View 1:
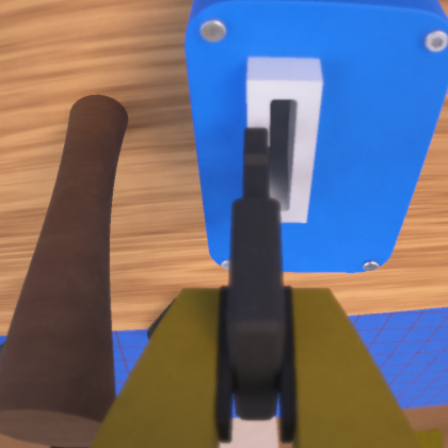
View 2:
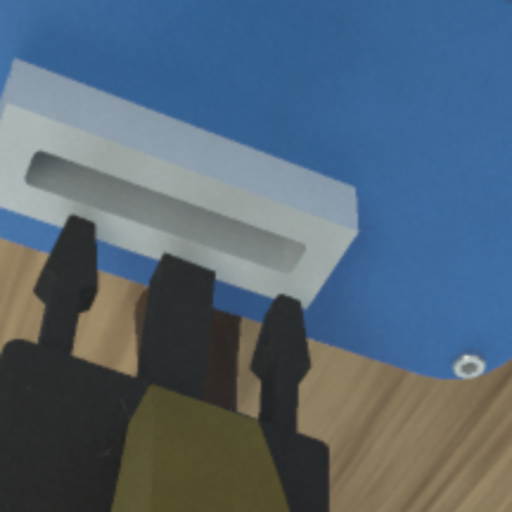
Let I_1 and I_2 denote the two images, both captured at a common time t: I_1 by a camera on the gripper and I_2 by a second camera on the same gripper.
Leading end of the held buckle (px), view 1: (255, 181)
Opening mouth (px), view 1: (281, 160)
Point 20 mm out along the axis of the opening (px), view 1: (282, 242)
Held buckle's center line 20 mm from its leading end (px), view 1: (255, 261)
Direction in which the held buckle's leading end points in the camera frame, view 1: [0.00, -0.80, 0.60]
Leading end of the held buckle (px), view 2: (183, 272)
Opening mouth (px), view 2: (169, 215)
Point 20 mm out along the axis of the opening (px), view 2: (161, 351)
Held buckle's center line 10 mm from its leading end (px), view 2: (175, 335)
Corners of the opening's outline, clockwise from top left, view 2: (35, 148), (309, 245), (290, 275), (22, 183)
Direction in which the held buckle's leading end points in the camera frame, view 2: [0.03, -0.80, 0.60]
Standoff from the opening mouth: 2 mm
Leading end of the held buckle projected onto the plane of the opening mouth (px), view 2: (183, 257)
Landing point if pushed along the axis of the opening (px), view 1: (256, 173)
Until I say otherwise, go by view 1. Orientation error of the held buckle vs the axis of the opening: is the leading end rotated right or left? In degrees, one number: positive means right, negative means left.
-1
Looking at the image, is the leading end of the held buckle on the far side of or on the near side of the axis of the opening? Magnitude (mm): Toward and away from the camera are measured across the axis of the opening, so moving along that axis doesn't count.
3 mm to the far side
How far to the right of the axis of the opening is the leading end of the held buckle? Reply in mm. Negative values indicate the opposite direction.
-5
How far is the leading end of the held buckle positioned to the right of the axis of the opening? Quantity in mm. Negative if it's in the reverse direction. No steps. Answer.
-5
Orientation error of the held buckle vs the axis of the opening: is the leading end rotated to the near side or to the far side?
Far side
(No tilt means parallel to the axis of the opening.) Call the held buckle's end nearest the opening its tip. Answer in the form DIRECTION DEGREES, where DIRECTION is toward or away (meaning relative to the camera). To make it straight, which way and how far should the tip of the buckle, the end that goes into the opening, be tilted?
toward 3
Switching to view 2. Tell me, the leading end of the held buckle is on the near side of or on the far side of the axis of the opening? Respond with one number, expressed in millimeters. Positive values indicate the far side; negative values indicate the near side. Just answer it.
6
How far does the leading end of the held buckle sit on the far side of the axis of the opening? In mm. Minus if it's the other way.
6
